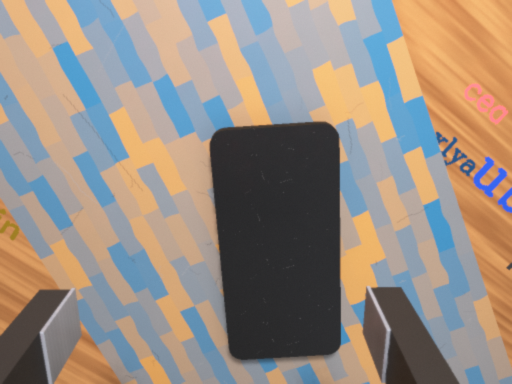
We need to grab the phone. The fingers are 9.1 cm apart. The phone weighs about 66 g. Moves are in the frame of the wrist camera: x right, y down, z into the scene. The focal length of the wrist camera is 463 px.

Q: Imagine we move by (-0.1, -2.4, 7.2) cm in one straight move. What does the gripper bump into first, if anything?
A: Nothing
